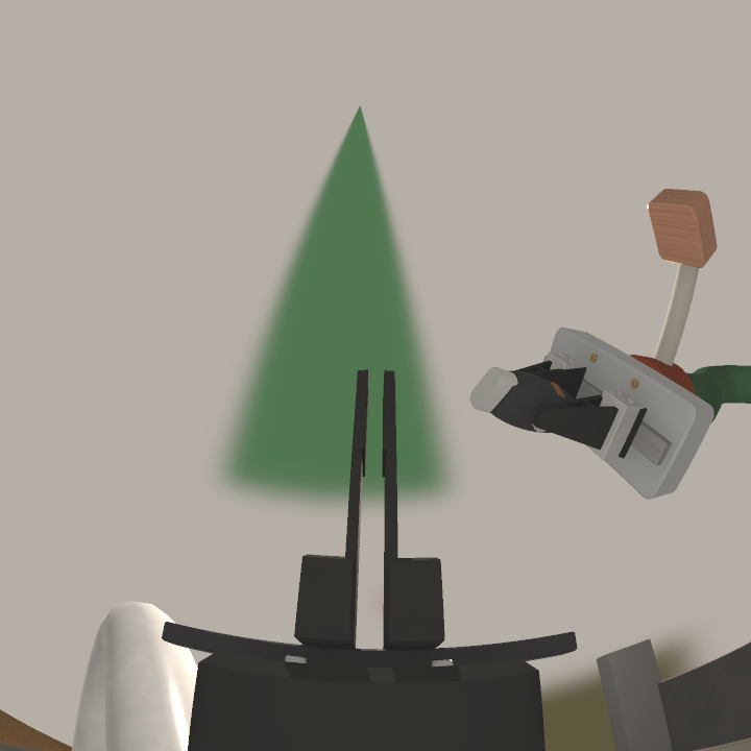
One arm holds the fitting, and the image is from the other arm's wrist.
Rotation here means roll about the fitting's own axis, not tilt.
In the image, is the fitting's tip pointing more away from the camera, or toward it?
toward
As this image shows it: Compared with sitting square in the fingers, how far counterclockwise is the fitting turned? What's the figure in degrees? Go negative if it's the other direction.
-17
